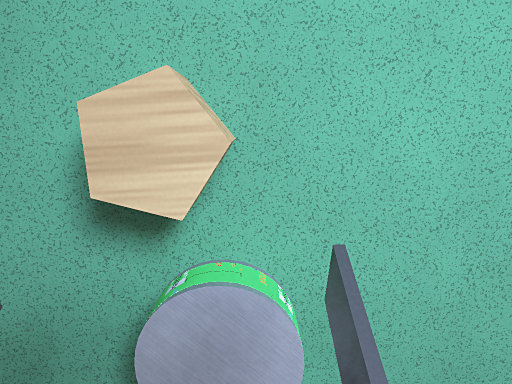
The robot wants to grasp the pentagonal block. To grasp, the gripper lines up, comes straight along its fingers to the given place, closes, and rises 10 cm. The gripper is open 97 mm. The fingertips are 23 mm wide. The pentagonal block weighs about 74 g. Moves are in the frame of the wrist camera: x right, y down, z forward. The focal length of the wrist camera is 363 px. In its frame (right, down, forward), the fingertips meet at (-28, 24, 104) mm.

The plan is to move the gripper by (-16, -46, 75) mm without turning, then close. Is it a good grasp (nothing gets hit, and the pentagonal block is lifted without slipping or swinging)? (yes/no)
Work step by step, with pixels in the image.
Open fingertips: (68, 148) and (266, 144)
Their height above the table: 18 mm
Way in: clear.
The fingers overlap it by 34 mm from their tips.
Width at the pads: 61 mm
Once gripped, the pads press on it head-on.
Weight: about 74 g
Center of mass: (162, 144)
The pads can hold that.
Answer: yes

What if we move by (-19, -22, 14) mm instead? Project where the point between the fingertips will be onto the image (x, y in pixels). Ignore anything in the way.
(110, 198)

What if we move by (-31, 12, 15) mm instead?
(76, 300)

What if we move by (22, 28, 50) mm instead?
(242, 314)

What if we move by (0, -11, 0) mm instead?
(158, 238)

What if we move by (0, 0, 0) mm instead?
(158, 275)

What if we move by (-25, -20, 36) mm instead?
(118, 201)

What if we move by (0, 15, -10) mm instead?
(148, 343)

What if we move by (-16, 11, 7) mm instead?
(113, 307)
